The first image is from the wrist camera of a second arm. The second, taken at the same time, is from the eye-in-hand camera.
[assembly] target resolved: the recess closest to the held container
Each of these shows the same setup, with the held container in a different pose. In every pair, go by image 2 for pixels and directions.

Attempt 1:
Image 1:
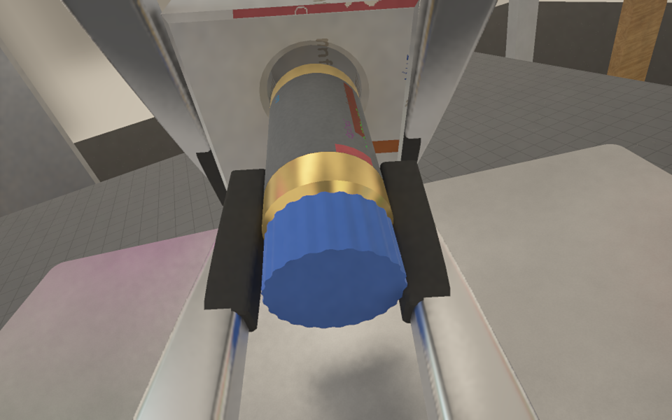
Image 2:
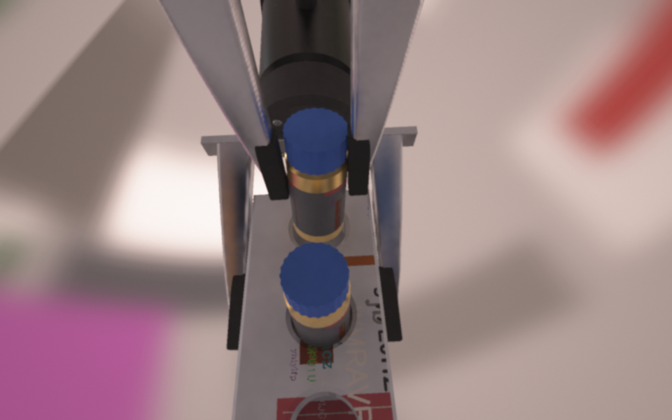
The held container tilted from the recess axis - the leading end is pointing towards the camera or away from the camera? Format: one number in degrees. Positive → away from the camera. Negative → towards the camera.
-2
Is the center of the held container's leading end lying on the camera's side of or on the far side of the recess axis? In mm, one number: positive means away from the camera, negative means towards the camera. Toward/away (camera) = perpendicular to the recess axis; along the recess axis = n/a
-0.2
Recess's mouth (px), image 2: (319, 226)

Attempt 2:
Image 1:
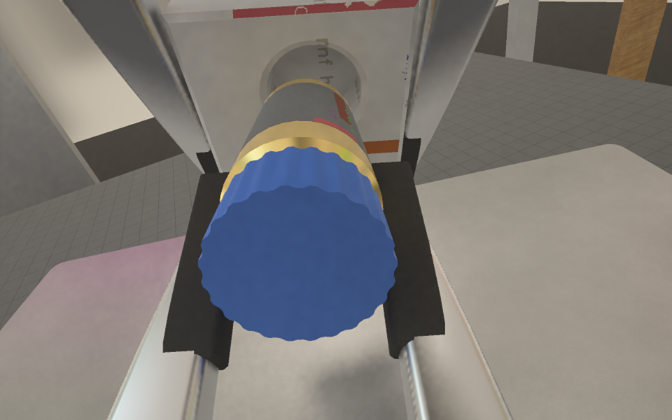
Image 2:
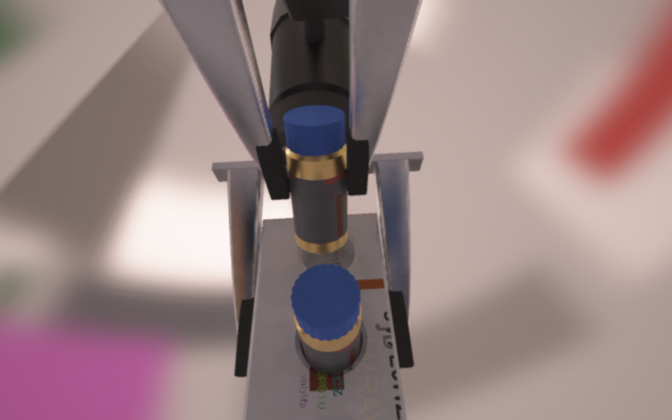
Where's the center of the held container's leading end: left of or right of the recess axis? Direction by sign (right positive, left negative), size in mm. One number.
-2.5
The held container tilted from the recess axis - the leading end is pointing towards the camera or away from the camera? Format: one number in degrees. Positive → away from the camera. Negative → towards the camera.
-18
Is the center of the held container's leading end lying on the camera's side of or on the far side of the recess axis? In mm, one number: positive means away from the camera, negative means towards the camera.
-1.3
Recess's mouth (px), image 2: (328, 250)
